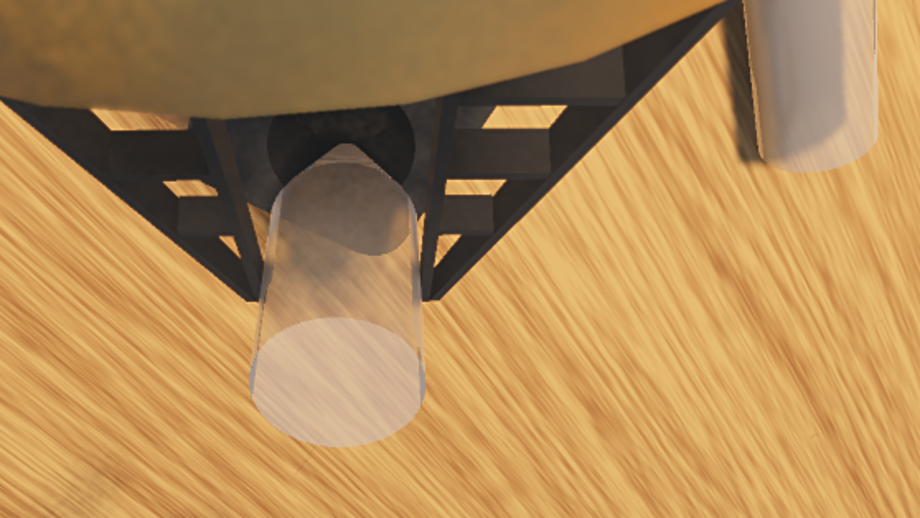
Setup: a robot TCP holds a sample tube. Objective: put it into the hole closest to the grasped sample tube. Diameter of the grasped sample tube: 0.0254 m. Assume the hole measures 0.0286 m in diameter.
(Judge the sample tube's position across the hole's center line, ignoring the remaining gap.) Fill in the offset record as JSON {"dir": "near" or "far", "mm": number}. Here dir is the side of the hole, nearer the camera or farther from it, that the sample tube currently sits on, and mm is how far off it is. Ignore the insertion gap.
{"dir": "near", "mm": 1.2}
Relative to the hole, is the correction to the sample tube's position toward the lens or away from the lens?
Away from the lens
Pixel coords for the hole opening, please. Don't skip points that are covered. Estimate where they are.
(341, 148)
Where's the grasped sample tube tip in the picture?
(346, 158)
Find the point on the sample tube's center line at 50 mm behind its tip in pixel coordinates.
(339, 329)
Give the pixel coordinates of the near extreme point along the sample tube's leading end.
(347, 143)
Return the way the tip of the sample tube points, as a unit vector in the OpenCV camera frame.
[0.00, -0.69, 0.72]
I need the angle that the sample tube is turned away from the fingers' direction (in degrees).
58°
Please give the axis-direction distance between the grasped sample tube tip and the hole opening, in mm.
5.5 mm
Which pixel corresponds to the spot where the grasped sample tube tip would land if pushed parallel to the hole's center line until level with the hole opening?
(347, 143)
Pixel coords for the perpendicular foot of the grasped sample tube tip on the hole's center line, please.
(340, 163)
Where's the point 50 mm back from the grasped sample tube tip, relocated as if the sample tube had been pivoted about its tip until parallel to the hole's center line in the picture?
(340, 329)
